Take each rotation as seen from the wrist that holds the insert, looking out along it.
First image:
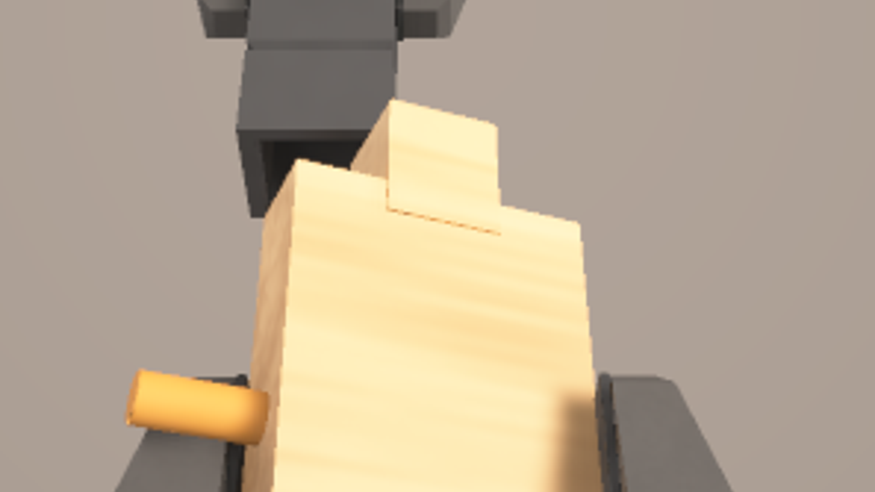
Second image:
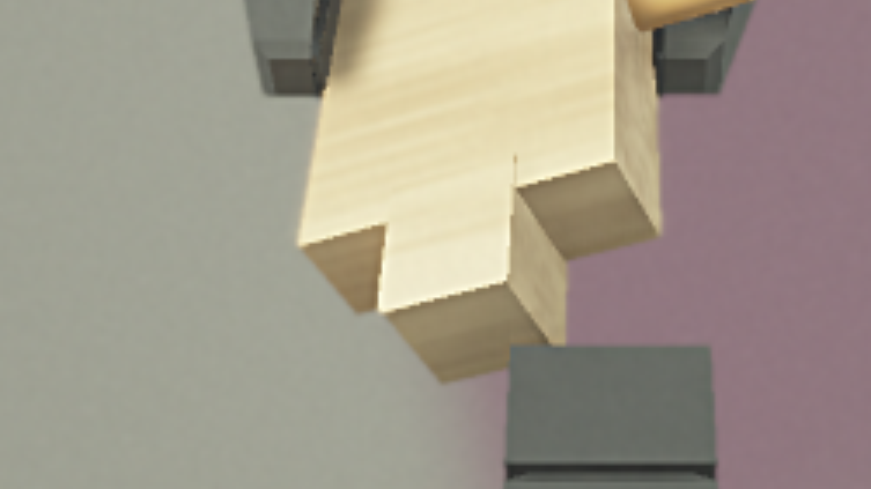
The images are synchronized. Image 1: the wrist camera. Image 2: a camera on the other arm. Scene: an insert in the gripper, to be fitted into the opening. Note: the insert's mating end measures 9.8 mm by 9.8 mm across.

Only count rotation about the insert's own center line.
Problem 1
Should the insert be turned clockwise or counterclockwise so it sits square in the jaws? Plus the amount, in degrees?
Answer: 22° counterclockwise
